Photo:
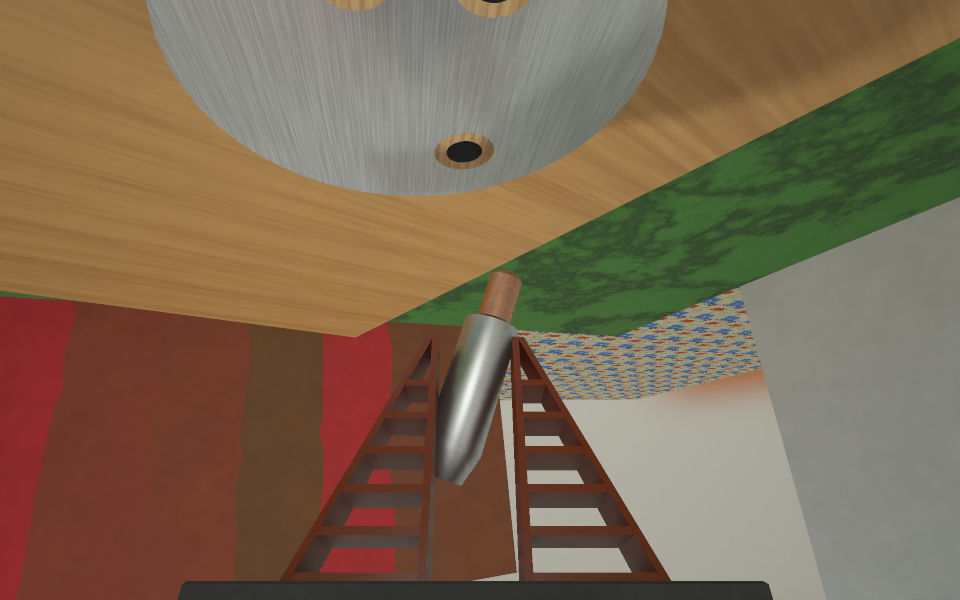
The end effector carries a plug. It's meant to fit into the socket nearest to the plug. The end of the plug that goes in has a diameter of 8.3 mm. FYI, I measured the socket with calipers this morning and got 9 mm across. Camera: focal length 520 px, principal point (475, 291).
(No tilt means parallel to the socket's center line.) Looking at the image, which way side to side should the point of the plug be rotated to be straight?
Left
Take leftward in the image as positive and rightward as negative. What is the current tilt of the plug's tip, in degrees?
-22°
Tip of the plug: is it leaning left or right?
Right.
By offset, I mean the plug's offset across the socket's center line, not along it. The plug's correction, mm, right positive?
-8 mm
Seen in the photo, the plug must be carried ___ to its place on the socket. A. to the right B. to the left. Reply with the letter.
B
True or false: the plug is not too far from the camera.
False
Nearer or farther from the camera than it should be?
farther
